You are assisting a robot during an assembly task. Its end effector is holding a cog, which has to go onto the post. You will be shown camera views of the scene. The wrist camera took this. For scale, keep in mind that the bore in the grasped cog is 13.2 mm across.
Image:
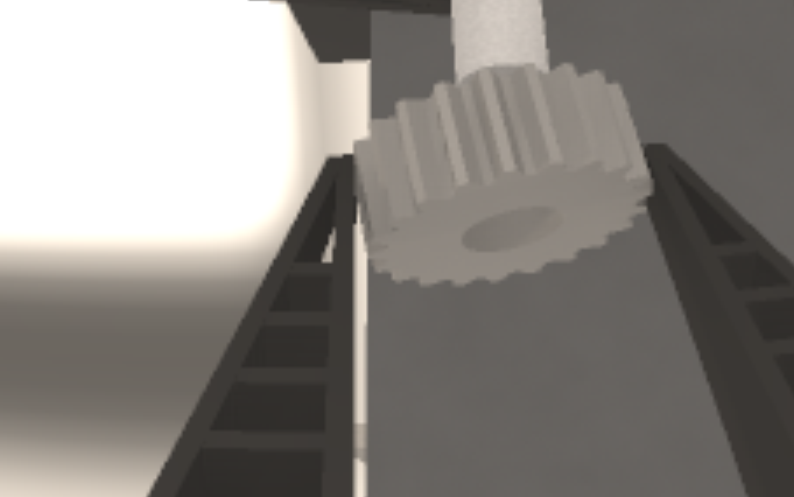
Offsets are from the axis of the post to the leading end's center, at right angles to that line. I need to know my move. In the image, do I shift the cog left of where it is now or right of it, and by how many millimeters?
Right of it, 2.4 mm

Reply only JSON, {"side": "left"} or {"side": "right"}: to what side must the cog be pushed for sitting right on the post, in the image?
{"side": "right"}

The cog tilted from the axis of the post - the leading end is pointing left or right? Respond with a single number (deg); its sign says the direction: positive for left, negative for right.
9

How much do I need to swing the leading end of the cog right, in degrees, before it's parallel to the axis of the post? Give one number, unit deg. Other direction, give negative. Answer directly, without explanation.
9

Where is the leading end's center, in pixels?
(489,138)

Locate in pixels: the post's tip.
(503,87)

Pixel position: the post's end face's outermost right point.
(550,83)

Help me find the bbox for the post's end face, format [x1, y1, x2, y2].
[456, 64, 550, 110]

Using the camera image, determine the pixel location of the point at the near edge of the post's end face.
(501,64)

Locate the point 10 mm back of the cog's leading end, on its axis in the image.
(506,206)

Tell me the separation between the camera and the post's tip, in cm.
15.8 cm

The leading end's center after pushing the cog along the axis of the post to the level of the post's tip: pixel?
(485,88)

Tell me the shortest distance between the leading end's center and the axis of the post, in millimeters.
2.4 mm
